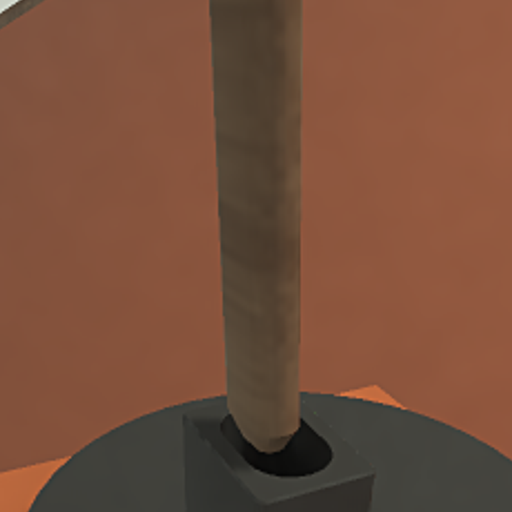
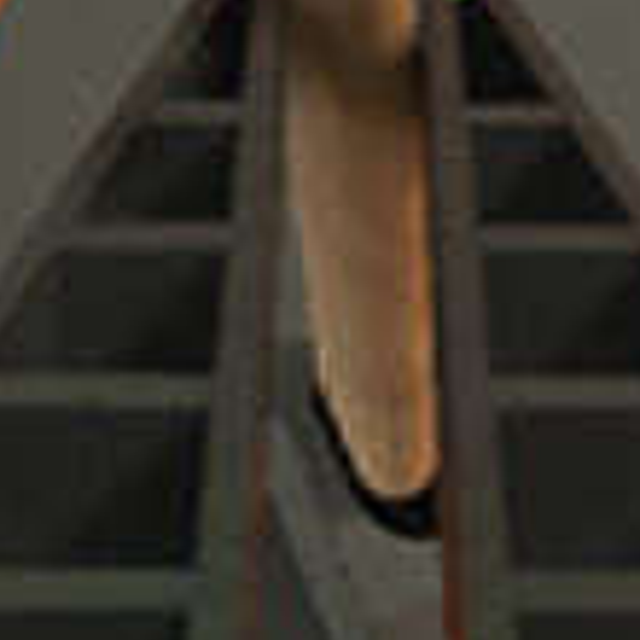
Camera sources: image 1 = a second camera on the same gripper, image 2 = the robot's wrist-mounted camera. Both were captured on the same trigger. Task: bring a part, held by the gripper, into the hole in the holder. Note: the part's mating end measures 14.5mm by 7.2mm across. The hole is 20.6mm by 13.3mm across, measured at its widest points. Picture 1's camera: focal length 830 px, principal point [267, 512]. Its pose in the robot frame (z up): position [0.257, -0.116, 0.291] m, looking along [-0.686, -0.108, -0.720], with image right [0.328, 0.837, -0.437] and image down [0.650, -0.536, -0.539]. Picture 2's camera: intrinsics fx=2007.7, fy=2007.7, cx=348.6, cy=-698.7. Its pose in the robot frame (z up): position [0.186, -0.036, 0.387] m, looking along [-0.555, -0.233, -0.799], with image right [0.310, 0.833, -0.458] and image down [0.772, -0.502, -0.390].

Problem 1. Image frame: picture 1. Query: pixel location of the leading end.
[262, 438]

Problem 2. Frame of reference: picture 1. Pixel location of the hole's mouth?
[275, 439]

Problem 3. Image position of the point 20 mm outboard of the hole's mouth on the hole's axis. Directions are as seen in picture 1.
[282, 314]

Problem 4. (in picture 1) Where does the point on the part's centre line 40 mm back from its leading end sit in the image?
[257, 149]

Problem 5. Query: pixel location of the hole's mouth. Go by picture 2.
[399, 410]

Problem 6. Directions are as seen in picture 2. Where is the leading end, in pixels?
[377, 421]

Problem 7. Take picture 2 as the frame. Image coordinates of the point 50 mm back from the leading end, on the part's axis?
[363, 197]

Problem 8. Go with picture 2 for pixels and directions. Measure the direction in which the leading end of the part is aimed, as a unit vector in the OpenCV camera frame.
[0.03, 0.71, 0.71]

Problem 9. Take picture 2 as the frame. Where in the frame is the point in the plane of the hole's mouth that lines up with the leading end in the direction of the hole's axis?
[377, 423]

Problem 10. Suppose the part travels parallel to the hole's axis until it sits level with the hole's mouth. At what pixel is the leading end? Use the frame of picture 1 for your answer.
[262, 442]

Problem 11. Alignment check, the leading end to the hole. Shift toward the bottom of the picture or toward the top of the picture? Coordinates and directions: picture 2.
up

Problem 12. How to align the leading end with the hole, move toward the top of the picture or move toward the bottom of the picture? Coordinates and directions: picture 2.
up

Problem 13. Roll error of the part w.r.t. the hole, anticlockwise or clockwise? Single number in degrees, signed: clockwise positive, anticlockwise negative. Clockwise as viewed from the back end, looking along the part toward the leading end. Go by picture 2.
1

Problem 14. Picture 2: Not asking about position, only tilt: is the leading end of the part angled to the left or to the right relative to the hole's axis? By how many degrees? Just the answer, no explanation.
right, 3°

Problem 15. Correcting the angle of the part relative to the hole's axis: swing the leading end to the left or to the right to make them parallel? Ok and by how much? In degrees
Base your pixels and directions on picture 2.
left, 3°

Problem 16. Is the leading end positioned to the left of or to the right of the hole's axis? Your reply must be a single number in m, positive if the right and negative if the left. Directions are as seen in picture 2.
-0.0019

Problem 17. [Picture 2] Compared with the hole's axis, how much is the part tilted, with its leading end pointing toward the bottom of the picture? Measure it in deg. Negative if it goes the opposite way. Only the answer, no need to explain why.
3

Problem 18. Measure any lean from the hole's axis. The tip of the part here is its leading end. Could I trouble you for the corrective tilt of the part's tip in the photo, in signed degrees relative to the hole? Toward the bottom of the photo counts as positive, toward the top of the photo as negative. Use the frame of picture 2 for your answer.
-3°

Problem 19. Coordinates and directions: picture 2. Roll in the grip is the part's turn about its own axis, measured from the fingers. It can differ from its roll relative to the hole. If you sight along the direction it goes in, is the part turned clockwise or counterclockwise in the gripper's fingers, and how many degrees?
Counterclockwise, 26 degrees

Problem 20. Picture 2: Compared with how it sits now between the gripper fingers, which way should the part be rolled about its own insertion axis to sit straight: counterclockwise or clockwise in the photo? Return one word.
clockwise

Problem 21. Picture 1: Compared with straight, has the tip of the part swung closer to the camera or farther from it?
closer
